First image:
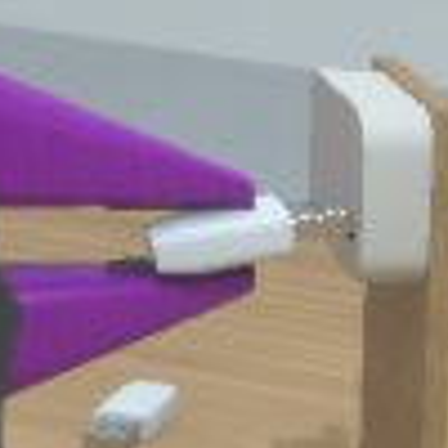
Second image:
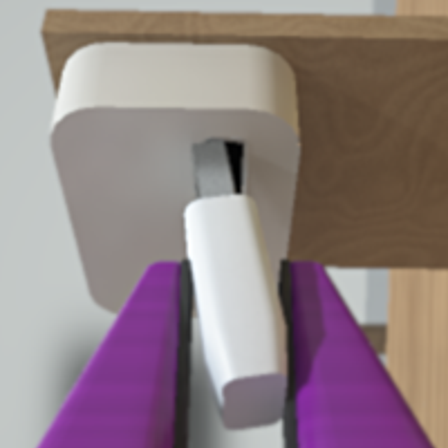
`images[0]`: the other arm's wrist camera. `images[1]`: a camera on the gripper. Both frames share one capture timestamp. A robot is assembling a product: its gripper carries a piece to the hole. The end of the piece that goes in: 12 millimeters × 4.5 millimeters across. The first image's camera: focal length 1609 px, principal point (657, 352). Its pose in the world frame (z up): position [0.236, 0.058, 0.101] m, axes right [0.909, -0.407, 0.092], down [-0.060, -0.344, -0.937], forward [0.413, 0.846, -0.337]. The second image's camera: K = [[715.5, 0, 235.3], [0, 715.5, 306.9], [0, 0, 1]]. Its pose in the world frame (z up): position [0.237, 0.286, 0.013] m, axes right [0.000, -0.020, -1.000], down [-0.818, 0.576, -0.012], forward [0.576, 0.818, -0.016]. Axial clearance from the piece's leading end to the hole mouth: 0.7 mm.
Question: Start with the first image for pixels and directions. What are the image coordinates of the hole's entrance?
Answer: (347, 224)
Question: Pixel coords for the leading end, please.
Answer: (345, 213)
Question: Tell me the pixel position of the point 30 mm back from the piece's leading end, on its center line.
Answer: (189, 241)
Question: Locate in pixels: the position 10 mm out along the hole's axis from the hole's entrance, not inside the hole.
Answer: (296, 225)
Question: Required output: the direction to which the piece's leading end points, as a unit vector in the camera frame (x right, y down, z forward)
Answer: [0.91, -0.21, 0.36]
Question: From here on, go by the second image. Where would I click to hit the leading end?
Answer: (208, 173)
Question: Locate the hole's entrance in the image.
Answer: (225, 173)
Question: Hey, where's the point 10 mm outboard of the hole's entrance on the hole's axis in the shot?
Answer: (225, 227)
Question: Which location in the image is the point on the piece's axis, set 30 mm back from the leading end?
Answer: (243, 350)
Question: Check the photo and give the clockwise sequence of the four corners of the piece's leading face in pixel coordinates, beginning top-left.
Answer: (190, 142), (223, 138), (224, 201), (195, 204)
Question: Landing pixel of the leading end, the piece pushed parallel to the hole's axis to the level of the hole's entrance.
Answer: (208, 169)
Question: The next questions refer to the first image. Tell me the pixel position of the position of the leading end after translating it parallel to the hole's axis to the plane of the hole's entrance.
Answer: (348, 213)
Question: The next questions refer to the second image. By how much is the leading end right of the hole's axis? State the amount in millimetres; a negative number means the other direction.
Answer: -2
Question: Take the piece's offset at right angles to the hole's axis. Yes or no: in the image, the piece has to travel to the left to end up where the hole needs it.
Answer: No
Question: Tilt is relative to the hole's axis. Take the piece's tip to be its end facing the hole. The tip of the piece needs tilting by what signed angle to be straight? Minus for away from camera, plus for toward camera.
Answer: +2°
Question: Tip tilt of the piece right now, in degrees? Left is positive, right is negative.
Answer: +9°
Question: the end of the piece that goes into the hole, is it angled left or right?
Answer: left
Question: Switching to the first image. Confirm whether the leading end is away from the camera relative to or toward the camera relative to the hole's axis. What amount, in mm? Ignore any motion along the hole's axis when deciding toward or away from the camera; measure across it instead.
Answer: toward, 1 mm
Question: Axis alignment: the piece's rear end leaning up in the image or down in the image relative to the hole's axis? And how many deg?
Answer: down, 9°
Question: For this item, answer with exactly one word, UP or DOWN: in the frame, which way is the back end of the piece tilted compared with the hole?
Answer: DOWN
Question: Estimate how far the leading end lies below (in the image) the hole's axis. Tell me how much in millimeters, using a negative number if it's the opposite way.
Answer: -2
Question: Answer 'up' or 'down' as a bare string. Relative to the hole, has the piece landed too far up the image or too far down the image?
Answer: up
